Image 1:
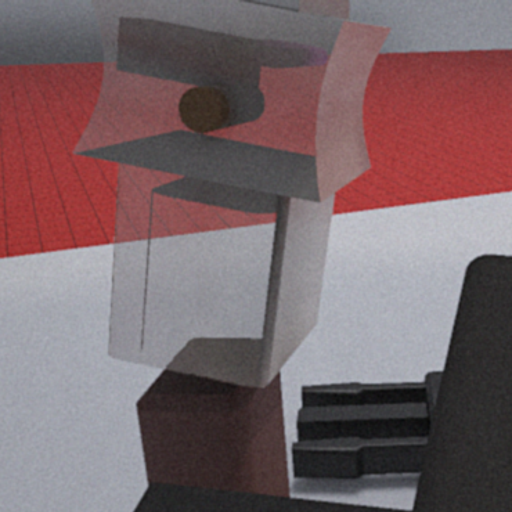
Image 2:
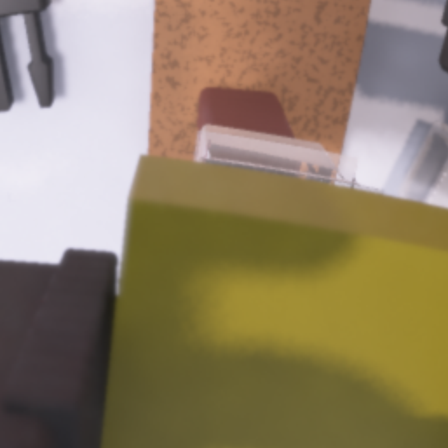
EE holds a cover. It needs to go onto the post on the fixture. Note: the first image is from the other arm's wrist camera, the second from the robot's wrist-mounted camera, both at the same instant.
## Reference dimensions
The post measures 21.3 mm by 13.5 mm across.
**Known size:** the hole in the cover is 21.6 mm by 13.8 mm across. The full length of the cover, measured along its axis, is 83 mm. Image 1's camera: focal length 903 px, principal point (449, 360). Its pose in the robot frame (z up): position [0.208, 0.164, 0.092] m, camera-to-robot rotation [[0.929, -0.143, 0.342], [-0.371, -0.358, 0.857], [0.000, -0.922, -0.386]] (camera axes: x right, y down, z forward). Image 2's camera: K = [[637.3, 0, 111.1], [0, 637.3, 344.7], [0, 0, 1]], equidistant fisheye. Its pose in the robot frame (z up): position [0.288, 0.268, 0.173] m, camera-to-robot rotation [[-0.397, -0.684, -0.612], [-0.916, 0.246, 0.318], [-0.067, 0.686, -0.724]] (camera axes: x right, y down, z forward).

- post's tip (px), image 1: (210, 363)
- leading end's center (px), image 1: (222, 338)
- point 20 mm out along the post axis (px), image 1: (193, 206)
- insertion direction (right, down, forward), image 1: [0.00, 0.92, 0.39]
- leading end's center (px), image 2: (256, 173)
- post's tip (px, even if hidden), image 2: (253, 173)
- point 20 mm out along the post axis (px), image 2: (265, 222)
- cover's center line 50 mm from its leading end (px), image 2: (286, 279)
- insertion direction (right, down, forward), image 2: [0.07, -0.69, 0.72]
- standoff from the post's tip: 3 mm
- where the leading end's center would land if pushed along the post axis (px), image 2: (254, 166)
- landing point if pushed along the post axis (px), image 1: (225, 363)
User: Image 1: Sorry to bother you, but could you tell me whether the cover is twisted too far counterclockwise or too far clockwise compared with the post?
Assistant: Clockwise
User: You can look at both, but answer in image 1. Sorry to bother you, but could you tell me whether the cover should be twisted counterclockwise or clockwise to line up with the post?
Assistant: Counterclockwise
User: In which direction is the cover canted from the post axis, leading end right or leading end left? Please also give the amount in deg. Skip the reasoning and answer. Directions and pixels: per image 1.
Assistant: left, 11 deg
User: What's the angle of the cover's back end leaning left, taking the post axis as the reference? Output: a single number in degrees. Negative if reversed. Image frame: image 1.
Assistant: -11
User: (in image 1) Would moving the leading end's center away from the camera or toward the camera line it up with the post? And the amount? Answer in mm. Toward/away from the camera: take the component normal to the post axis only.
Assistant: away, 1 mm
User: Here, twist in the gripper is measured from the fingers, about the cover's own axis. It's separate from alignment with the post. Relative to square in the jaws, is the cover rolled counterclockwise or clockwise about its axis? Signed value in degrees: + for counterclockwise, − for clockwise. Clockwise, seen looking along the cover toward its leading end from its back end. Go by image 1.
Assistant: -3
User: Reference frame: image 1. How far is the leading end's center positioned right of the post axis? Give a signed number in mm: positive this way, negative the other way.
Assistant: 2
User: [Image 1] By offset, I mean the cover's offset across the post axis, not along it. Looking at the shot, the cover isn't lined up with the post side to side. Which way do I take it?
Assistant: Left
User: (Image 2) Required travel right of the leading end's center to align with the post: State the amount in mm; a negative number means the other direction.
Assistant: -1
